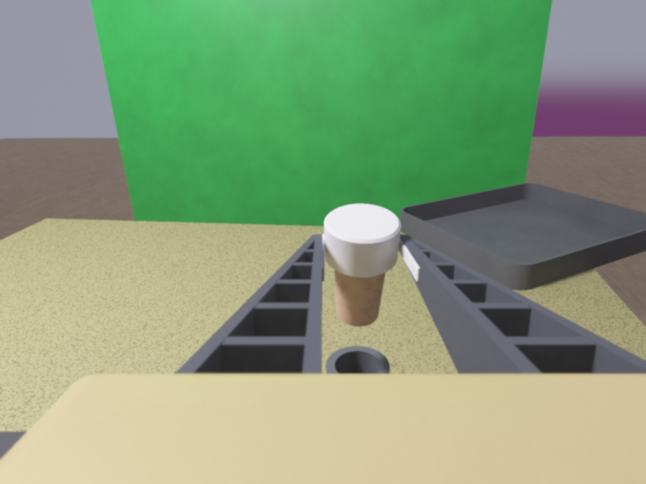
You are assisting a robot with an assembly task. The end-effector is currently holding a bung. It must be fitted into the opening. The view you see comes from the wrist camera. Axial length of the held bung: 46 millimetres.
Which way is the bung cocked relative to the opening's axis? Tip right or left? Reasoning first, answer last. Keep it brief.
Tip at [357, 312]
30 mm back along its center line: [360, 255]
If it were straight, that would be at [357, 249]
The difference has a component of 3.0 px right
At about 2.47 px/mm, that's 3.0 / 2.47 = 1.2 mm
Its top leans asin(1.2 / 30) = 2° that way, so its tip points left
Answer: Left
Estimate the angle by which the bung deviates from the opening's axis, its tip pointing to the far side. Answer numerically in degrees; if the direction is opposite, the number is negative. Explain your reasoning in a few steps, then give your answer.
Tip at [357, 312]
30 mm back along its center line: [360, 255]
If it were straight, that would be at [357, 249]
The difference has a component of 5.1 px to the near side
At about 1.01 px/mm, that's 5.1 / 1.01 = 5.0 mm
Its top leans asin(5.0 / 30) = 10° that way, so its tip points to the far side
Answer: 10
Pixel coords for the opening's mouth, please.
[357, 364]
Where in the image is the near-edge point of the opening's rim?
[357, 380]
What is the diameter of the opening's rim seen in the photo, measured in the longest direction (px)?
46
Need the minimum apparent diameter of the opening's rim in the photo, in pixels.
29
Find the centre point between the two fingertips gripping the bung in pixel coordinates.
[359, 239]
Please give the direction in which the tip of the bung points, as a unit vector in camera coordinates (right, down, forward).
[0.00, 0.84, 0.54]
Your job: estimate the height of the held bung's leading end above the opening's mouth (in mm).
28.2
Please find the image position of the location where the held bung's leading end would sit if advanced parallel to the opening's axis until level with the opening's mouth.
[357, 364]
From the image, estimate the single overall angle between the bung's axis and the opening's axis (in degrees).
10
